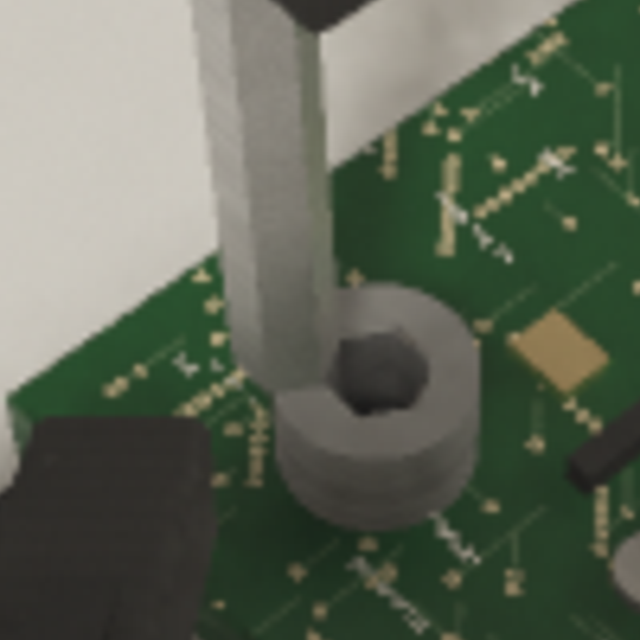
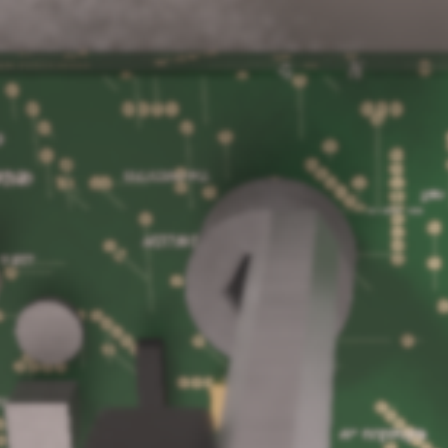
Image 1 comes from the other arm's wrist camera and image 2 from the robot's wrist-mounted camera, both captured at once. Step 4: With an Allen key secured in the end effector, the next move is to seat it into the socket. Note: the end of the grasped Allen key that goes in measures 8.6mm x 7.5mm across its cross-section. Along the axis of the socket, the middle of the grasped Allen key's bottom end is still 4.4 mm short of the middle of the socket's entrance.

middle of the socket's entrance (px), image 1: (375, 369)
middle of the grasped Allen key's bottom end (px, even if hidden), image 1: (286, 356)
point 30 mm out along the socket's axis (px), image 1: (371, 139)
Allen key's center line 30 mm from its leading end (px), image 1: (264, 111)
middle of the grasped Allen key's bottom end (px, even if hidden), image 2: (296, 244)
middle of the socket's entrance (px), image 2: (268, 289)
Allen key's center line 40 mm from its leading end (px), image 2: (277, 402)
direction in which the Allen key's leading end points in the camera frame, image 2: [-0.03, -0.40, 0.91]
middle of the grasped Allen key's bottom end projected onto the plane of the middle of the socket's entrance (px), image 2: (299, 231)
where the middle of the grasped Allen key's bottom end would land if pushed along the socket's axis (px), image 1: (288, 386)
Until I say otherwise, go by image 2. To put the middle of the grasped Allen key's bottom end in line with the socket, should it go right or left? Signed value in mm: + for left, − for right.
1.7
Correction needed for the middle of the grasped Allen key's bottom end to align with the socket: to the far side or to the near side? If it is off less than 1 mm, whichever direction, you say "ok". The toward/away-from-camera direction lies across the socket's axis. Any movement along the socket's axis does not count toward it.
far side
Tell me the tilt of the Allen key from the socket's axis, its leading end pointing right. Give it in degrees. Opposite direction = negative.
-2
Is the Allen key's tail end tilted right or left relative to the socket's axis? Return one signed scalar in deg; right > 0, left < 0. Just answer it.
2
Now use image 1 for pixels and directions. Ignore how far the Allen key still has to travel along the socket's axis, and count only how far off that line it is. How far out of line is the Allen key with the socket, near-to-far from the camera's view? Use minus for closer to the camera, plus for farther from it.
-1.4 mm
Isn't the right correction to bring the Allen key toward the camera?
No
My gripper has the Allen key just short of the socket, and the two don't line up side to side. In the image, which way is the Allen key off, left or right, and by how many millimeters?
Left, 7.1 mm
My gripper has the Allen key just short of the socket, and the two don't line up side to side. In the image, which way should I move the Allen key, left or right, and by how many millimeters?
Right, 7.1 mm
